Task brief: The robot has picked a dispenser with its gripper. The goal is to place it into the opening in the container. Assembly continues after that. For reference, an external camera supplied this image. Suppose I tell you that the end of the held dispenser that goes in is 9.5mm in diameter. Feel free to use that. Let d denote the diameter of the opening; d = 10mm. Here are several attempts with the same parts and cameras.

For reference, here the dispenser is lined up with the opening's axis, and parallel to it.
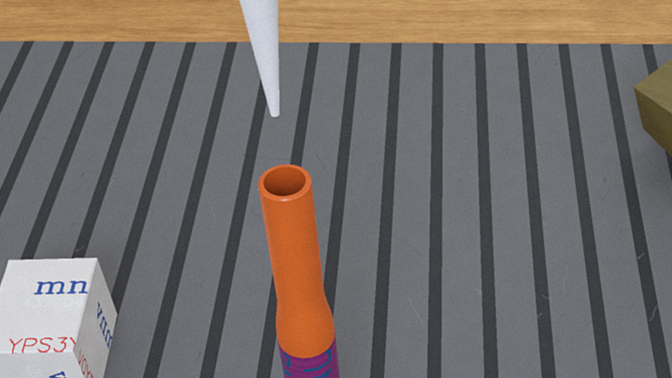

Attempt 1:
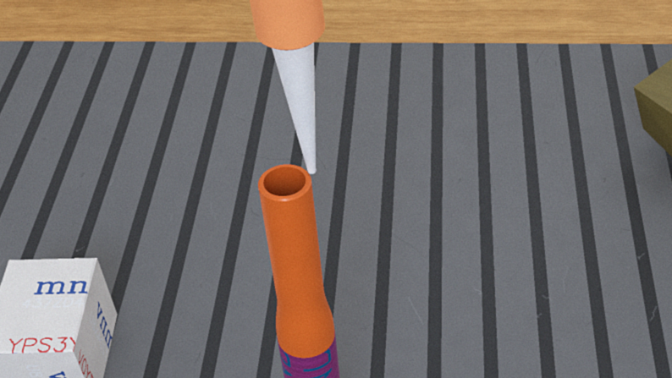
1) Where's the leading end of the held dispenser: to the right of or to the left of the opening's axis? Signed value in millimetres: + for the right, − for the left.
+7
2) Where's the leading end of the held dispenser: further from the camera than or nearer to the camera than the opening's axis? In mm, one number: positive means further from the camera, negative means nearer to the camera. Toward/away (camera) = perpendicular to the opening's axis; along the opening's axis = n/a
+2
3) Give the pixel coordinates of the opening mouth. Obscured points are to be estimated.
(284, 181)
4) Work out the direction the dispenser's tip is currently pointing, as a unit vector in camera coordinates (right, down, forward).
[0.05, 0.67, 0.74]

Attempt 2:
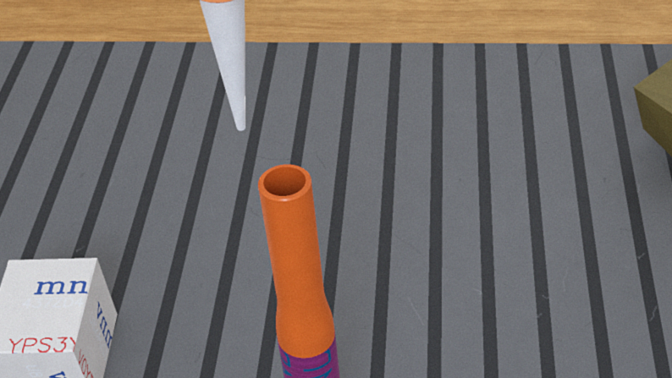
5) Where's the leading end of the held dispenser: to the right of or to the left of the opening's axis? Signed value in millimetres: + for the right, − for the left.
-8
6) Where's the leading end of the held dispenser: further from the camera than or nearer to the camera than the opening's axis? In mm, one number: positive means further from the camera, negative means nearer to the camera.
+2
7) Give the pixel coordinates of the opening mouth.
(284, 181)
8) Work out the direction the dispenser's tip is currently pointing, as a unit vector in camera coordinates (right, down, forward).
[-0.02, 0.61, 0.79]

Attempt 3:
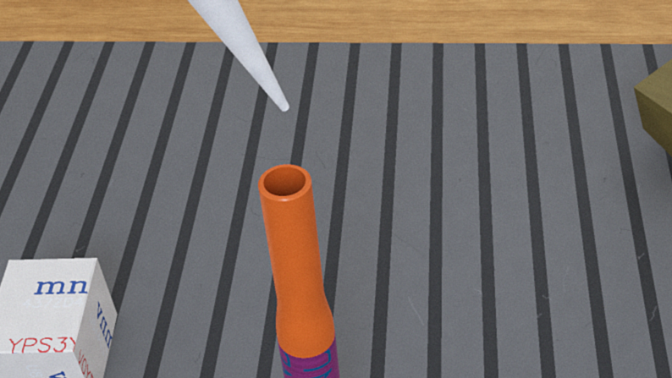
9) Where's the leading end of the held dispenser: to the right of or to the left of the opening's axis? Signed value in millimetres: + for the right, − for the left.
+2
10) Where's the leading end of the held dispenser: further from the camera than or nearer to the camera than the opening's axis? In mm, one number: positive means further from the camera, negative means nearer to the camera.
-5
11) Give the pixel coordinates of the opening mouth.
(284, 181)
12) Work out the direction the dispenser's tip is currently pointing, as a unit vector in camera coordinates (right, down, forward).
[0.34, 0.54, 0.77]

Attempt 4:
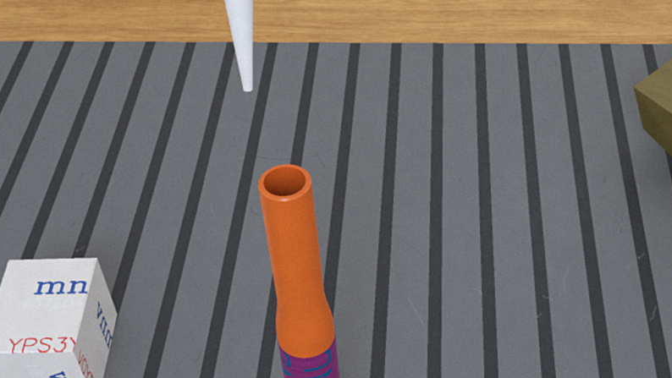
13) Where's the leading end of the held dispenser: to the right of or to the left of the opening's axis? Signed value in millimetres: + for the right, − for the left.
-5
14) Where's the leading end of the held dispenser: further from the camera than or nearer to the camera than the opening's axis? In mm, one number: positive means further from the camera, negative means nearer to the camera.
-2
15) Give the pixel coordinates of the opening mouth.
(284, 181)
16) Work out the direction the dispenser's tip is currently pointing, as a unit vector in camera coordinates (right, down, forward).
[0.01, 0.83, 0.55]

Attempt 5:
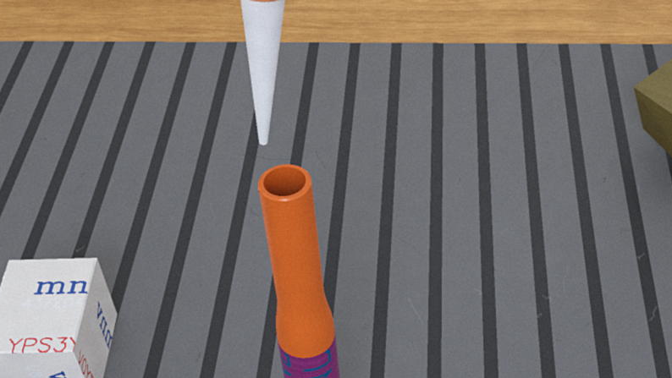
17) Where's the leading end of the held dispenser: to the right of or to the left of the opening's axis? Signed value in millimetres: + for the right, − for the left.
-3
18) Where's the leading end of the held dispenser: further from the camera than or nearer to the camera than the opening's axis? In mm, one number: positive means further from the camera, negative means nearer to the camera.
+1
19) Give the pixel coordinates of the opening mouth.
(284, 181)
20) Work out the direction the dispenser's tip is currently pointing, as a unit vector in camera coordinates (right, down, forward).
[-0.09, 0.72, 0.69]

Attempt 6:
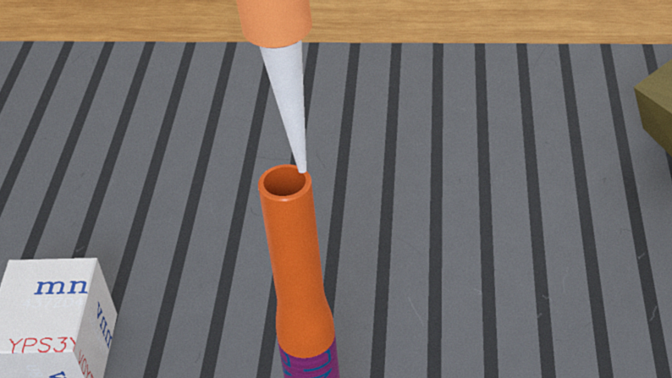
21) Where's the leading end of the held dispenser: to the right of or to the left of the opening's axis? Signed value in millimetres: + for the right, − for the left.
+5
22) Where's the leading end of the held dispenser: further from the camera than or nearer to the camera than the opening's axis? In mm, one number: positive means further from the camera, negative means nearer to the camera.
+2
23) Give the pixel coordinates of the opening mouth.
(284, 181)
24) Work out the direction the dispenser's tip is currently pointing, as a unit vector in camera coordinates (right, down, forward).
[0.06, 0.68, 0.74]

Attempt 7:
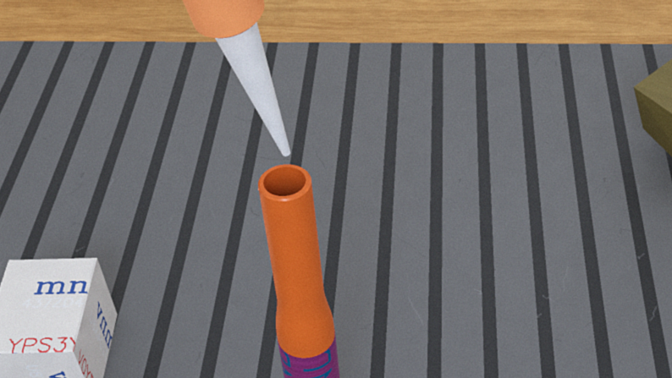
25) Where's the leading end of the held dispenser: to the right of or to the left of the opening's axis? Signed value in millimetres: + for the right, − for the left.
+1
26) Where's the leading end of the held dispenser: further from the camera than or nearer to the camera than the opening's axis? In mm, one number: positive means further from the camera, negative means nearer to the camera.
-2
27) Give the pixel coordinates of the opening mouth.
(284, 181)
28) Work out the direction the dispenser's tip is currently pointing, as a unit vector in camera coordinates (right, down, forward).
[0.19, 0.60, 0.77]
